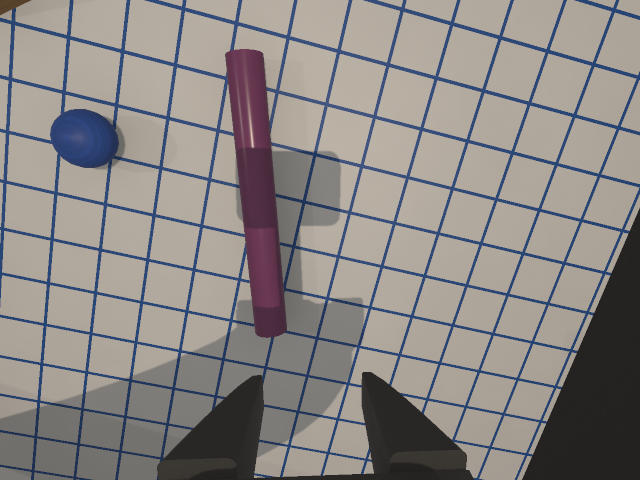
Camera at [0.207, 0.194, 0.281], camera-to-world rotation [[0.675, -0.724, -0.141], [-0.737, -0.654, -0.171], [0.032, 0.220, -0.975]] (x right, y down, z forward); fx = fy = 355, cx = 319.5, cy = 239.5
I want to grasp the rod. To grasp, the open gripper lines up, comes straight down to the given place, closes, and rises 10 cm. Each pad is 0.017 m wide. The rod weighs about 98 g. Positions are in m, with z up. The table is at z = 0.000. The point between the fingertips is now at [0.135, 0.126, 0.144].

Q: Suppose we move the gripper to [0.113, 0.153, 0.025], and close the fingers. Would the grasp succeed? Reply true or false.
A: false

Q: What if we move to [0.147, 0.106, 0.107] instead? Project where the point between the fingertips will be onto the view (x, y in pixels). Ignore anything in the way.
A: [354, 355]

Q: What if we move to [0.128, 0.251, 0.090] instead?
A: [127, 197]
